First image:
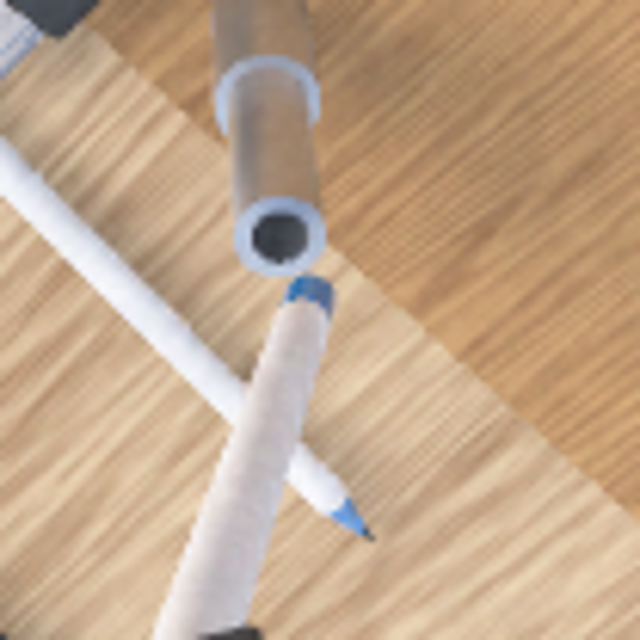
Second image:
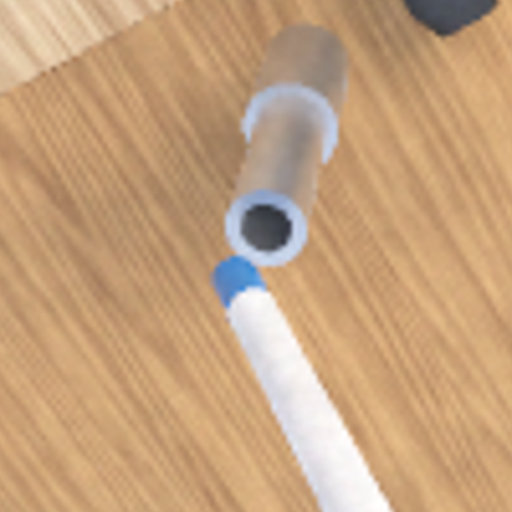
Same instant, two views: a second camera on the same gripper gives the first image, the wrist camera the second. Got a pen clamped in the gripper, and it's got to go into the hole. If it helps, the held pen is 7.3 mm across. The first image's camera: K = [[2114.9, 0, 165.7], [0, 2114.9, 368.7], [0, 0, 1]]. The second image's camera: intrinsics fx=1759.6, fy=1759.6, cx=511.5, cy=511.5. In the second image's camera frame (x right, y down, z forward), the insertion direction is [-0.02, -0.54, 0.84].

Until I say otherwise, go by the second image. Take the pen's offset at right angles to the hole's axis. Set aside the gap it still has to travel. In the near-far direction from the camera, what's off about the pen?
It's too far from the camera.

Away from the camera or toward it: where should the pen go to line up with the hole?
Toward it

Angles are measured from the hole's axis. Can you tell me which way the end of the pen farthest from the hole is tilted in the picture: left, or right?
Right

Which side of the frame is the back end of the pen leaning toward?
Right

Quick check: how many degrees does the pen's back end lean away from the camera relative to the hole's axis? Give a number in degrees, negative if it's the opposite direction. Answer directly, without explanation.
-9

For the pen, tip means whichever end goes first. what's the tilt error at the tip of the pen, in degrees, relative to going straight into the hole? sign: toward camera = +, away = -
-9°
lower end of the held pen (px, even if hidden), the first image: [311, 298]
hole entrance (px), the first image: [280, 237]
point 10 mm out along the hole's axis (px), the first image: [283, 272]
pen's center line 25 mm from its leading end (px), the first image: [294, 346]
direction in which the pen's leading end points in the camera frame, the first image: [0.15, -0.28, 0.95]
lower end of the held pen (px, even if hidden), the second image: [234, 276]
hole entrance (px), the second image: [266, 228]
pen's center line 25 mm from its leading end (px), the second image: [266, 338]
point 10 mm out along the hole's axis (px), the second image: [259, 254]
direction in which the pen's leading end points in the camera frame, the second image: [-0.32, -0.47, 0.83]
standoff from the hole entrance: 12.2 mm
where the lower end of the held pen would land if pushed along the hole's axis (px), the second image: [243, 244]
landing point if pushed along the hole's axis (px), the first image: [306, 255]

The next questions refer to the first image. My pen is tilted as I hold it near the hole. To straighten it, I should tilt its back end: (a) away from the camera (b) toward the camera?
a

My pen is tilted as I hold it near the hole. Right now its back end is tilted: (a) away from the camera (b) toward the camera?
b
